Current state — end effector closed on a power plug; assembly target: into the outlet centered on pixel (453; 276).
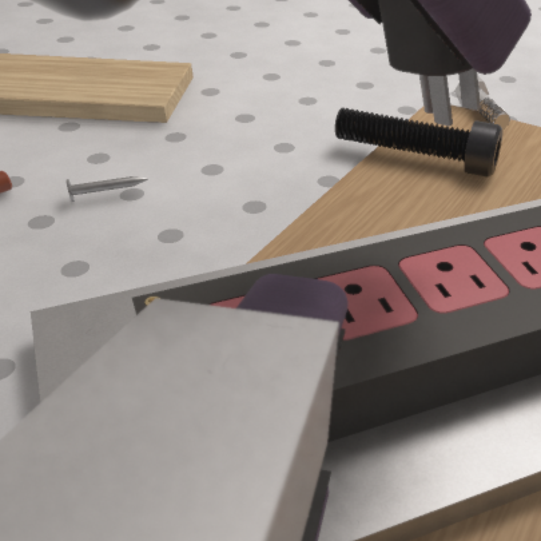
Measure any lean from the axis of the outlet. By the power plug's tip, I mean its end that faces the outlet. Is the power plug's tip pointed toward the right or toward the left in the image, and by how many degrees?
Toward the right, 13°
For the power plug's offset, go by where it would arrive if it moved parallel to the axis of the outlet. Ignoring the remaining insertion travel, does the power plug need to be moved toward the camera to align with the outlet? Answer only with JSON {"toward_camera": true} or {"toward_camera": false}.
{"toward_camera": true}
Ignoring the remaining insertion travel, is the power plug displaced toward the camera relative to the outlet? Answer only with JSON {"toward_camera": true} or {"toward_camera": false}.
{"toward_camera": false}
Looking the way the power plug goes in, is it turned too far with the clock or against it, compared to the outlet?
Against it
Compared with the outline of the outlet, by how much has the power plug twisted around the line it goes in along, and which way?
Anticlockwise, 20°.
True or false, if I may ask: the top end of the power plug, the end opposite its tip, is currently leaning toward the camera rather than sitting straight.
False
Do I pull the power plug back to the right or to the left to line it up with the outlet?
right
